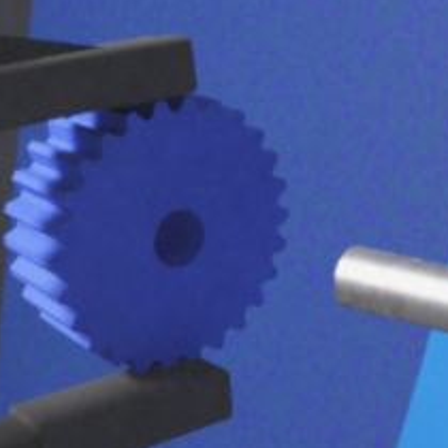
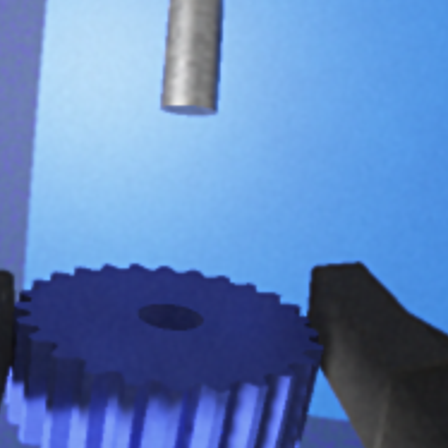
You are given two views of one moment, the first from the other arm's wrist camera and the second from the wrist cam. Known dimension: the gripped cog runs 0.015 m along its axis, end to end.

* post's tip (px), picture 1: [350, 276]
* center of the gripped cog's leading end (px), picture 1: [179, 238]
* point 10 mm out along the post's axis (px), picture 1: [285, 261]
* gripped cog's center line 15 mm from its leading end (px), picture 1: [124, 214]
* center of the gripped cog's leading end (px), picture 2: [170, 316]
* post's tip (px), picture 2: [188, 110]
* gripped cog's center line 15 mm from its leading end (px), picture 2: [155, 410]
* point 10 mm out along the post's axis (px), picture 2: [182, 183]
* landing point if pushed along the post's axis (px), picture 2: [188, 110]
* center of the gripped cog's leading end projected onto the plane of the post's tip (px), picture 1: [350, 276]
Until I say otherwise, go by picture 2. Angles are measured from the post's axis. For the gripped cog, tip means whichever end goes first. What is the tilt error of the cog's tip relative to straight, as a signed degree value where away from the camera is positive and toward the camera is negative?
-17°
